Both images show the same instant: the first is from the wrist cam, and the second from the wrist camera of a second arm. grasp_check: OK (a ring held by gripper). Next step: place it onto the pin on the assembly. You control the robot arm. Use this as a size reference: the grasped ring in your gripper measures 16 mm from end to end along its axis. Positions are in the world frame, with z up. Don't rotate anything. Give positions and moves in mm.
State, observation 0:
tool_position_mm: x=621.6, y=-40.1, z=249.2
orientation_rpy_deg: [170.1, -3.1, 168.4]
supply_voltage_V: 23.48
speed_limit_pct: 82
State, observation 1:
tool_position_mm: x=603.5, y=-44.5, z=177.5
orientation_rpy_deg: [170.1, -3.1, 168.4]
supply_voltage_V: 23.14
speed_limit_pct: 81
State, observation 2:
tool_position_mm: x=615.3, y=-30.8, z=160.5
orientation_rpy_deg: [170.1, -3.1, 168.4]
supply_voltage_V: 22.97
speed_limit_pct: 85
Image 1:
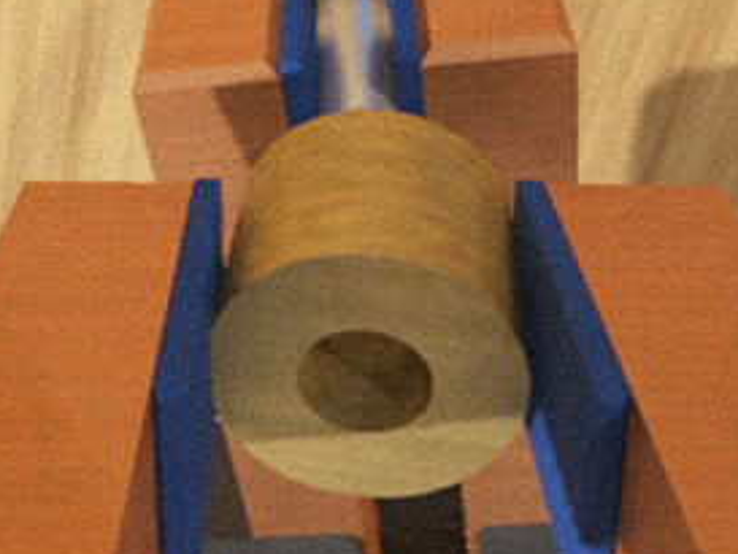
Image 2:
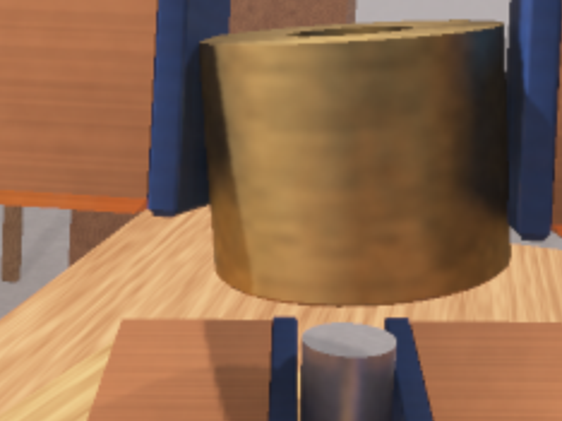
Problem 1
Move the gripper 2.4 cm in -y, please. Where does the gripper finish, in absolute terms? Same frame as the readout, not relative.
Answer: x=615.3, y=-54.8, z=160.5
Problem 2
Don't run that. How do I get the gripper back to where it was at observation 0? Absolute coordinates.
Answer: x=621.6, y=-40.1, z=249.2
